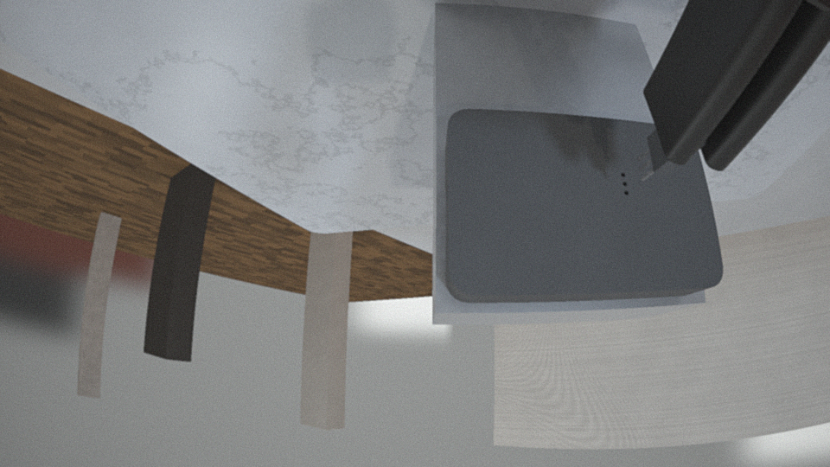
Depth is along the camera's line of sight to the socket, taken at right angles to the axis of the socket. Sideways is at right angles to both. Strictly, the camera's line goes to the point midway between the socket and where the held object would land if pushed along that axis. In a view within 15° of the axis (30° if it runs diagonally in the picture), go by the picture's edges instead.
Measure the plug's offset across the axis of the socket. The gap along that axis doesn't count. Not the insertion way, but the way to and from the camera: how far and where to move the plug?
2.4 mm farther from the camera
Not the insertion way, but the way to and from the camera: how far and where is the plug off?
2.4 mm too close to the camera
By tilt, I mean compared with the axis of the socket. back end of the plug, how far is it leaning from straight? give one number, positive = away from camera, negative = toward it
+5°
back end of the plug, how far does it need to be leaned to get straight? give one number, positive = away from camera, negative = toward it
-5°
